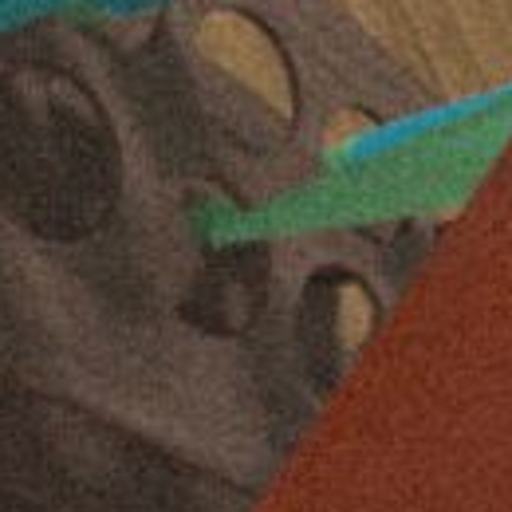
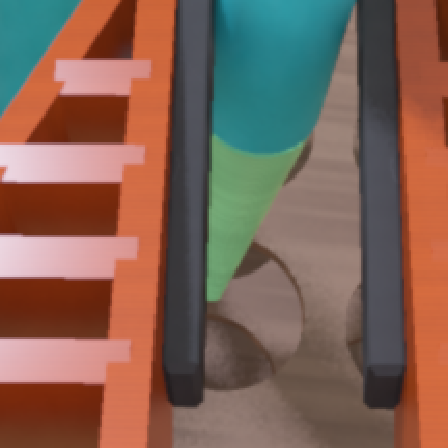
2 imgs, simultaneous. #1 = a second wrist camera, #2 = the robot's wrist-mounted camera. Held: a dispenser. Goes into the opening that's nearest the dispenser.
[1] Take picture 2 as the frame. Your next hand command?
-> It's lined up and straight, so push it straight in.
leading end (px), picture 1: (217, 235)
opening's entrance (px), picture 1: (213, 253)
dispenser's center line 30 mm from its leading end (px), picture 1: (489, 155)
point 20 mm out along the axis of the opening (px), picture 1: (388, 203)
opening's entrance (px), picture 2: (220, 309)
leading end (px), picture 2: (212, 292)
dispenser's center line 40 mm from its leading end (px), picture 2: (266, 73)
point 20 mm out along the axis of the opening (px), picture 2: (244, 215)
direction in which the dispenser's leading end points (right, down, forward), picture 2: [-0.12, 0.55, 0.83]
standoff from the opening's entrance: 1 mm
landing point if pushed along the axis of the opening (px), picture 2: (211, 296)
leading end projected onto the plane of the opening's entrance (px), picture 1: (208, 238)
